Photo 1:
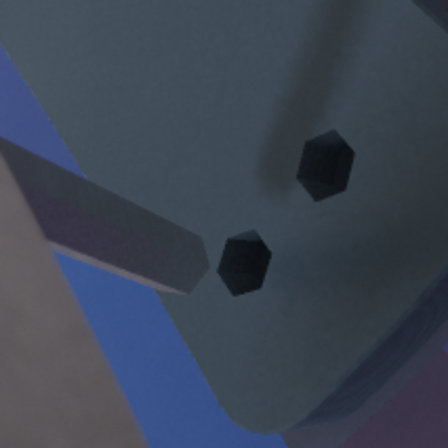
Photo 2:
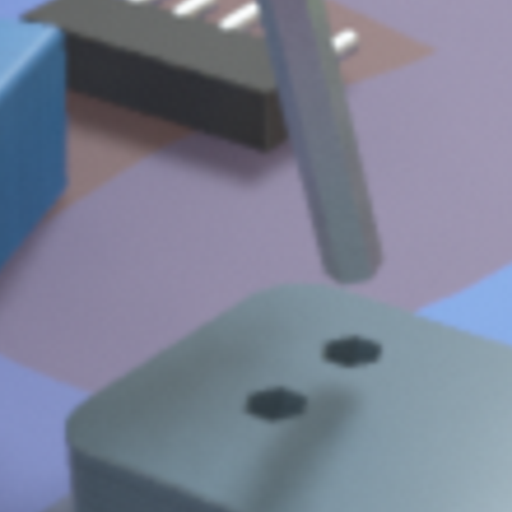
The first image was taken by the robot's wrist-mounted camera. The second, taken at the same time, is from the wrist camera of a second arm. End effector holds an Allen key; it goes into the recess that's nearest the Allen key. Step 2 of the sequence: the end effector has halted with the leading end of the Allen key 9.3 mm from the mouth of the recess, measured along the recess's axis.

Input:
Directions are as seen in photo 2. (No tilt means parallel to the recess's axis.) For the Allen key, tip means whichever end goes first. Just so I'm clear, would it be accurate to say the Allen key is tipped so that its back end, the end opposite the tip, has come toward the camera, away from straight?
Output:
Yes
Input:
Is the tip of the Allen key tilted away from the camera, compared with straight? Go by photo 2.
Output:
Yes
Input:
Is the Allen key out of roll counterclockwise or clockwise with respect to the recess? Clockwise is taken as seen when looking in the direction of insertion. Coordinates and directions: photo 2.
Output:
clockwise
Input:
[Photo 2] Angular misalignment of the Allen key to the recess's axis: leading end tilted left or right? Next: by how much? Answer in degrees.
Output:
10° right
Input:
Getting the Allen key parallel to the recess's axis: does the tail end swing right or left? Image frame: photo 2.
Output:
right
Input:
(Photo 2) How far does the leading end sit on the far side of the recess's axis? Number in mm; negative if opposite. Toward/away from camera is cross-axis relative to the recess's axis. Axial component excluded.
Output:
0.7
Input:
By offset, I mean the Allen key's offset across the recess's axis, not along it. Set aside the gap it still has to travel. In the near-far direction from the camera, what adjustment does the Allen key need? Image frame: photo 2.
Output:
Move it nearer the camera.
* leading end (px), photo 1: (183, 265)
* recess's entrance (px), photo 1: (244, 263)
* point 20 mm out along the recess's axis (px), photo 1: (114, 251)
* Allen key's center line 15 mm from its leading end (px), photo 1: (104, 231)
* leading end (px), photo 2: (355, 269)
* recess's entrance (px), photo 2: (351, 351)
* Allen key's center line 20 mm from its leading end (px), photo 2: (316, 109)
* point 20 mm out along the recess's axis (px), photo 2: (347, 178)
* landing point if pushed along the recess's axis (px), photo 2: (357, 348)
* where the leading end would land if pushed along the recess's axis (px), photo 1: (238, 269)
